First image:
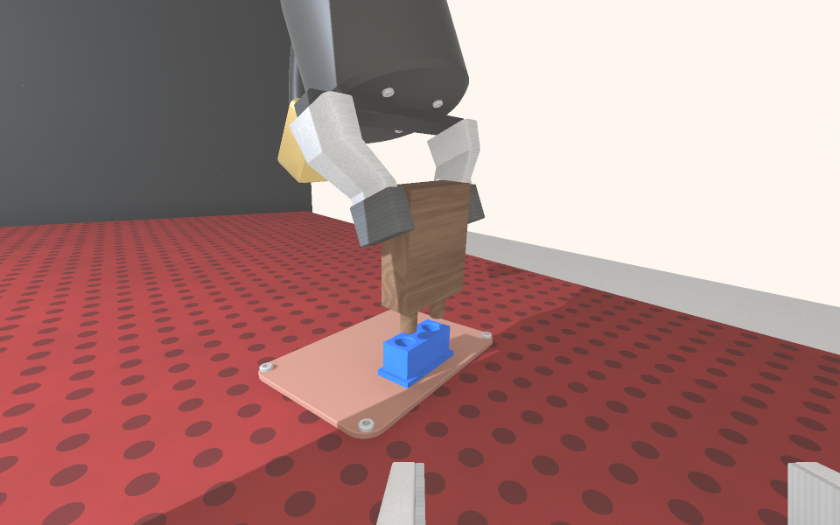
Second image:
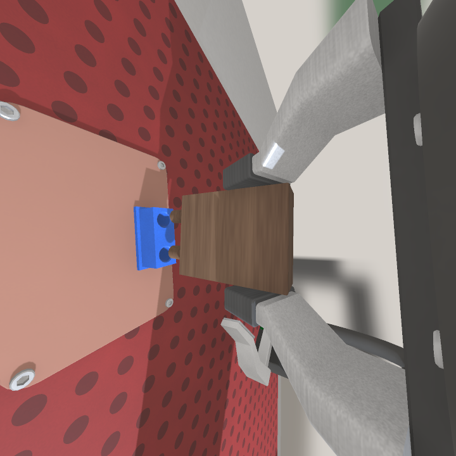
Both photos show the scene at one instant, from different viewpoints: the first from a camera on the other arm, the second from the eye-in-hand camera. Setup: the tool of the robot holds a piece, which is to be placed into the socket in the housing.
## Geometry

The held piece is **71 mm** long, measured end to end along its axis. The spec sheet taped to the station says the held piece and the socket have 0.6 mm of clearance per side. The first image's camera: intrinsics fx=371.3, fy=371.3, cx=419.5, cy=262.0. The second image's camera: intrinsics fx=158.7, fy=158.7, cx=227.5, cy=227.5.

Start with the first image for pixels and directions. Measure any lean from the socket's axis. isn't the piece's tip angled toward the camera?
no

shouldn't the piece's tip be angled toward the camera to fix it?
yes

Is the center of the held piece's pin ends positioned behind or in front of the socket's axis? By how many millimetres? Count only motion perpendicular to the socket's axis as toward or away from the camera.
0.2 mm behind

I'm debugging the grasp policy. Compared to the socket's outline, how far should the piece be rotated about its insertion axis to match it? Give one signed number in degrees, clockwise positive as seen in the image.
-4.3°

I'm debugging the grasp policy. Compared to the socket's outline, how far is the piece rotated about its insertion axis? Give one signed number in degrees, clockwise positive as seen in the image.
4.3°

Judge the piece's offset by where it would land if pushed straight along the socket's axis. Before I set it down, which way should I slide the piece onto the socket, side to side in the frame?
Left

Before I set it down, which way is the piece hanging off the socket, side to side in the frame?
Right
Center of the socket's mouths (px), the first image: x=418, y=333
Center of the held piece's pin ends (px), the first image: x=423, y=322
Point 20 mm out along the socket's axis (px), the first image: x=419, y=297
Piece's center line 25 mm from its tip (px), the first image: x=425, y=278
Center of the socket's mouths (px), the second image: x=165, y=236
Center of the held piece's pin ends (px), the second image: x=173, y=234
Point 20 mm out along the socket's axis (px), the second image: x=187, y=236
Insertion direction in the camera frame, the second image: [-0.85, 0.05, 0.52]
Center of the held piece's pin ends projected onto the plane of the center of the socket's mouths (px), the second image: x=167, y=234
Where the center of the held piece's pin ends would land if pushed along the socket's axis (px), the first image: x=422, y=333
